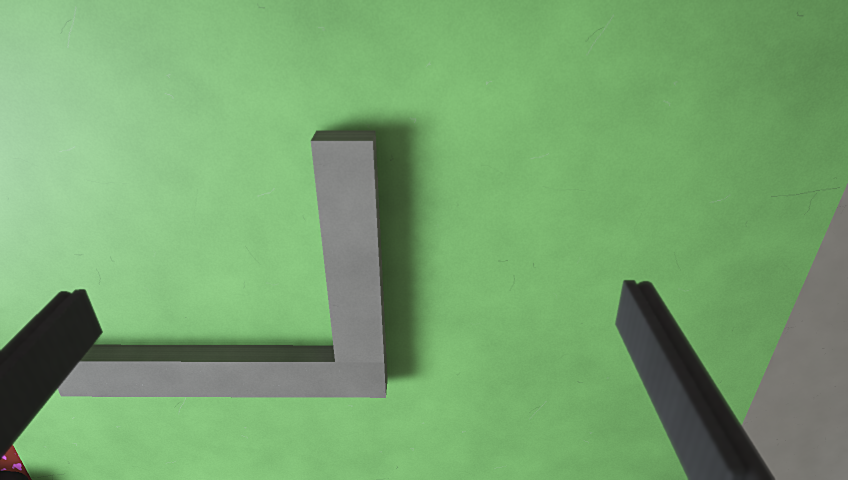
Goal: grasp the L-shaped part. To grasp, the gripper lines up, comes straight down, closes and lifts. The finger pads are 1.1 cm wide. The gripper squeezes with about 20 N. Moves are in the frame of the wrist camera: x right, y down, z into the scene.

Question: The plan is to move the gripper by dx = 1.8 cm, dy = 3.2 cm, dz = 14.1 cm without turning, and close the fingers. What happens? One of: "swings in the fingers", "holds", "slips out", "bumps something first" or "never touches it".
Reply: holds
